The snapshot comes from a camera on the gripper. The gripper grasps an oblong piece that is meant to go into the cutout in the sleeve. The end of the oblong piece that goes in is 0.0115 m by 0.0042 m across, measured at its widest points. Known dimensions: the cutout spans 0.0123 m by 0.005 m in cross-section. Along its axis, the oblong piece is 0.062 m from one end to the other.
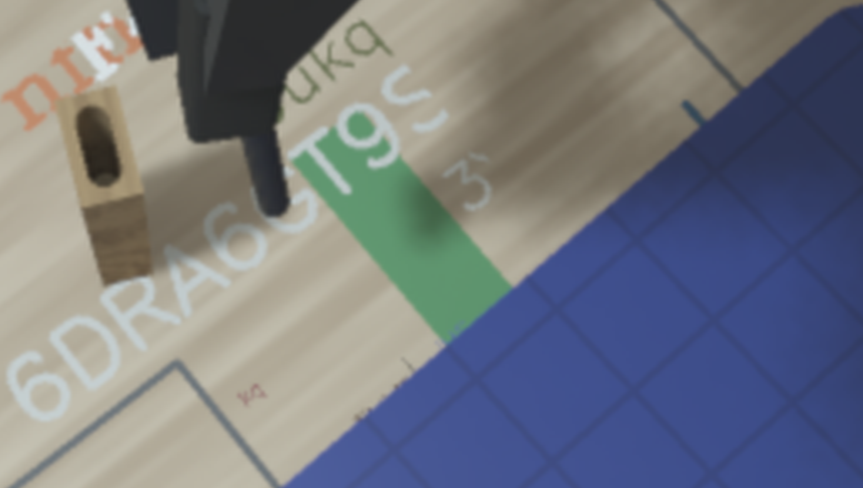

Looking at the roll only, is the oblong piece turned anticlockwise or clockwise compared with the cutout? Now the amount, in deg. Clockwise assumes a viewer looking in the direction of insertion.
clockwise, 4.3°

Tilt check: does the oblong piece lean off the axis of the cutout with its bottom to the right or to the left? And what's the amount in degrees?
right, 9.8°

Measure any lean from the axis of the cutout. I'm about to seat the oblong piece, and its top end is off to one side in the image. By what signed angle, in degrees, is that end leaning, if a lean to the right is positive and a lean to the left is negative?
-9.8°

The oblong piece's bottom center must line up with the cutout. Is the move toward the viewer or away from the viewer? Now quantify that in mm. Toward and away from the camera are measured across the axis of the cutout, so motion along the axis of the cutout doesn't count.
away, 8.7 mm
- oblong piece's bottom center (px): (269, 177)
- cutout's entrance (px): (98, 146)
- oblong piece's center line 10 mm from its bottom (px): (260, 140)
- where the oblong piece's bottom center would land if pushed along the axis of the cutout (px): (264, 202)
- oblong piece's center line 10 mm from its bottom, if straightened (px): (275, 148)
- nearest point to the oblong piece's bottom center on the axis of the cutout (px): (92, 118)
